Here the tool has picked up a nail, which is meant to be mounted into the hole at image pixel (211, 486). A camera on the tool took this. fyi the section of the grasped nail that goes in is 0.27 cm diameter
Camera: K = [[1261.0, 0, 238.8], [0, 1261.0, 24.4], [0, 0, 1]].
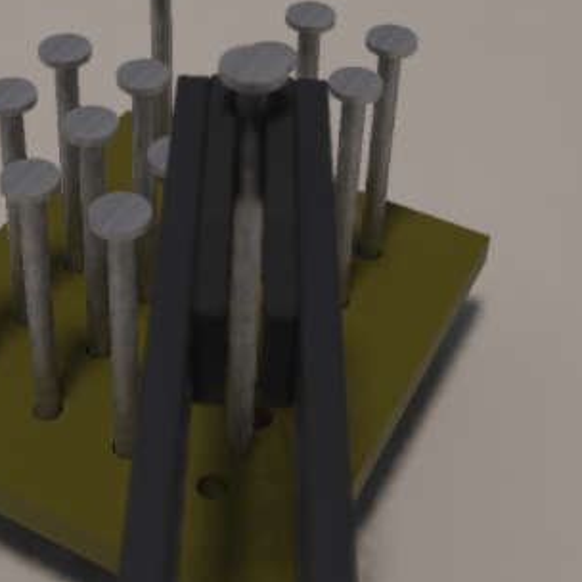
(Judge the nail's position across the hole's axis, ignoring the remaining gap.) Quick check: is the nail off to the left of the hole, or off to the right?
It's off to the right.
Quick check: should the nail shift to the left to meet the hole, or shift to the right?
It should shift to the left.
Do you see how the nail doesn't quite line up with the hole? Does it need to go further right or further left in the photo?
It needs to go further left.
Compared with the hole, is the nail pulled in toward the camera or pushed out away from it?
Pushed out
